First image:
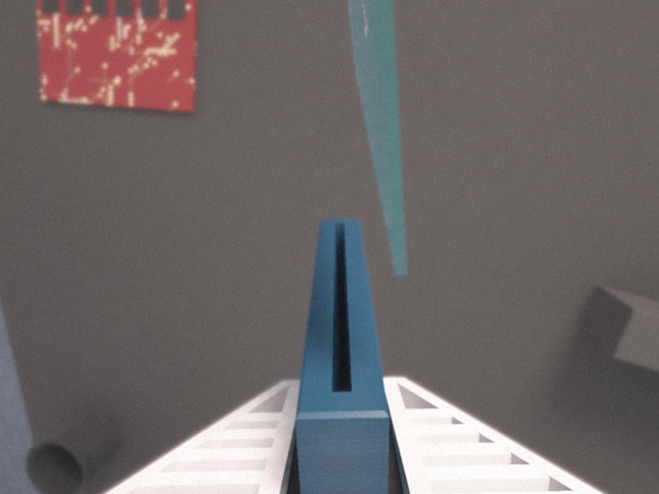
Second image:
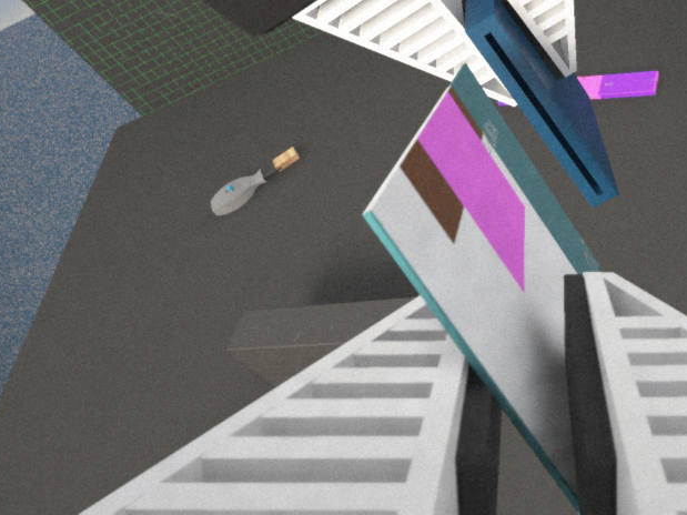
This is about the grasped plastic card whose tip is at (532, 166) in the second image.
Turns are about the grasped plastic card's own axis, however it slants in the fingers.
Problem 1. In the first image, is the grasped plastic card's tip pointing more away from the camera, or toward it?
Away
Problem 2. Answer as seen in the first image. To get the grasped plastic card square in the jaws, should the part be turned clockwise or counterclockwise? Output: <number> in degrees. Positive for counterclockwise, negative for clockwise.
-31
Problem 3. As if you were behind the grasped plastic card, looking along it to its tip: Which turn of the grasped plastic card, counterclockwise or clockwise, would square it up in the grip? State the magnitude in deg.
31° clockwise
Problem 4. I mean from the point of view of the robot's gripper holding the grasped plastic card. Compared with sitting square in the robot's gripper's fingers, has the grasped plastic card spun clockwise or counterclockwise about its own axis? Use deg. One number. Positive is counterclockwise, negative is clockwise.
31
